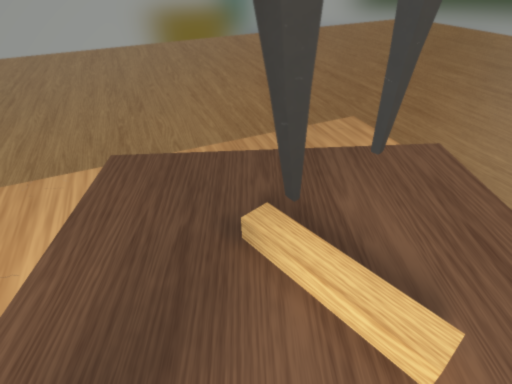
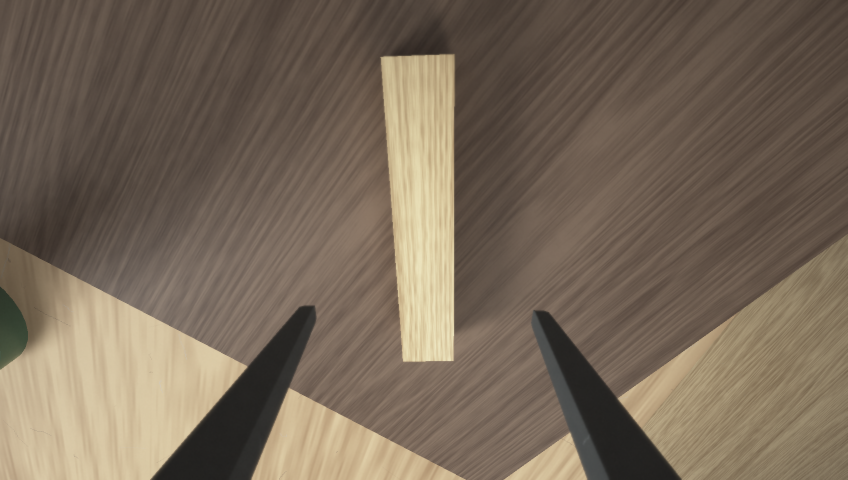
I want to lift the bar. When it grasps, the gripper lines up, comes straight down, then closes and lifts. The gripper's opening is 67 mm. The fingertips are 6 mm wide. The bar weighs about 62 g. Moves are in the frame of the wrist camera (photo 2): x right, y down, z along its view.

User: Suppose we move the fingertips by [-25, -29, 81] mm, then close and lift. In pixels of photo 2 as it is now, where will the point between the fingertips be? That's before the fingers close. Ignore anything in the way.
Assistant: [375, 228]

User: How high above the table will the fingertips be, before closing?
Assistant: 8 mm

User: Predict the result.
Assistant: A finger hits the bar on the way in.

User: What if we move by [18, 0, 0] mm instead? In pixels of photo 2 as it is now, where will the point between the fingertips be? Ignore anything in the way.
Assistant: [480, 314]

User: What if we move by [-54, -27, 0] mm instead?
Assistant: [249, 226]

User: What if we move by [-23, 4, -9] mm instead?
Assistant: [345, 333]

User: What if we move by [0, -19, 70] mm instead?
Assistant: [423, 247]
